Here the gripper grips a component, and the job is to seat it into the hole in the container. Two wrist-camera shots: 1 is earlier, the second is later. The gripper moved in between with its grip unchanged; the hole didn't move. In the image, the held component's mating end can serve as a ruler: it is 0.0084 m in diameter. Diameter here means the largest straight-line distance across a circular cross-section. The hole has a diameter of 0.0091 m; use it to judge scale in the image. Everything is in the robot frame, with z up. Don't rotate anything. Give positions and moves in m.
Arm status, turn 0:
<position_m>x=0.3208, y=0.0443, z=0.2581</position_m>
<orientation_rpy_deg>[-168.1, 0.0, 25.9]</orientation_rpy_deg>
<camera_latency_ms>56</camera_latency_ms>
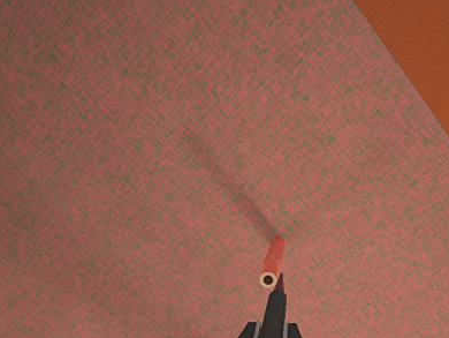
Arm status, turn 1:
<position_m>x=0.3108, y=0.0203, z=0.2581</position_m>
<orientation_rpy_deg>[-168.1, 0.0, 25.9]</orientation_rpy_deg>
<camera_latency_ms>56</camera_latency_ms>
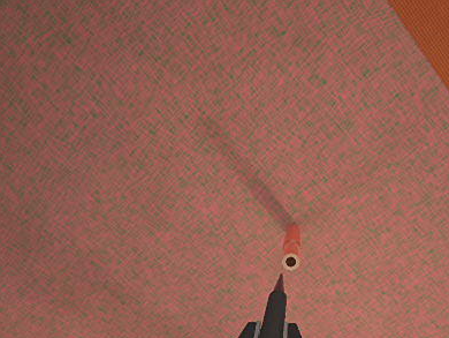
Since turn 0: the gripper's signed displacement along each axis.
x=-0.0100, y=-0.0240, z=0.0000
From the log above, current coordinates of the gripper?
x=0.3108, y=0.0203, z=0.2581
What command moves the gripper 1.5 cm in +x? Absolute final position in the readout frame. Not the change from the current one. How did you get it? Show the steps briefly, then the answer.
Now at x=0.3108, y=0.0203, z=0.2581
Move by x=0.0150, y=0.0000, z=0.0000
x: 0.3108 + 0.0150 = 0.3258
y: 0.0203 + 0.0000 = 0.0203
z: 0.2581 + 0.0000 = 0.2581
Answer: x=0.3258, y=0.0203, z=0.2581
